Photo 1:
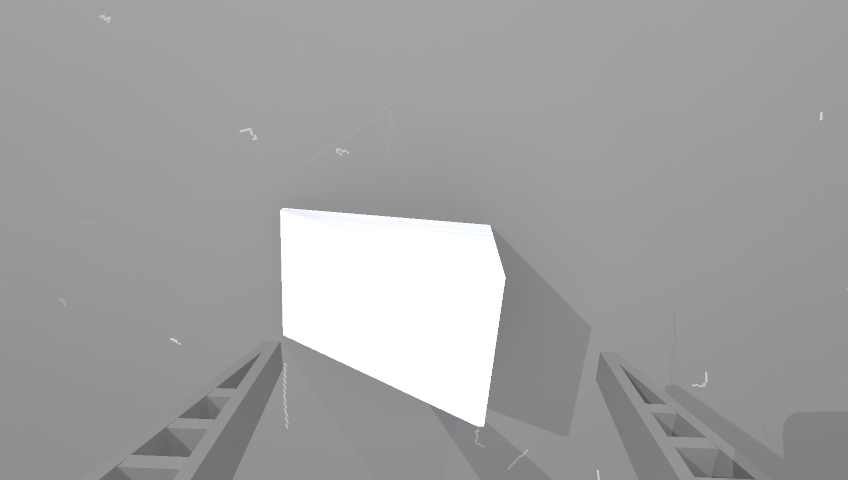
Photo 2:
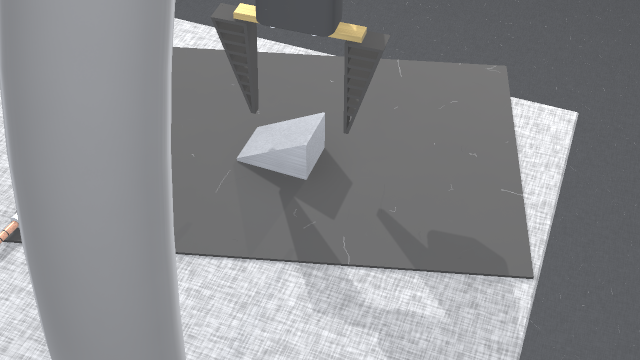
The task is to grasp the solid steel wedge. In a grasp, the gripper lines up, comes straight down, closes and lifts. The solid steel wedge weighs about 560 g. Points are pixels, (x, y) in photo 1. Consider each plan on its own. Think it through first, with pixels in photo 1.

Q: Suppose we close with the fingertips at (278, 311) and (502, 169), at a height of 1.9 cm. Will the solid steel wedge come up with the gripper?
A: Way in: clear.
The fingers overlap it by 1.0 cm from their tips.
They meet a corner or a slope.
That's too steep for friction to hold.
Answer: No.

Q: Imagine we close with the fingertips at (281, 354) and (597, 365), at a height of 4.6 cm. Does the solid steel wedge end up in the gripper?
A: Way in: clear.
Between the pads: nothing. They close 0.5 cm short of it.
Answer: No
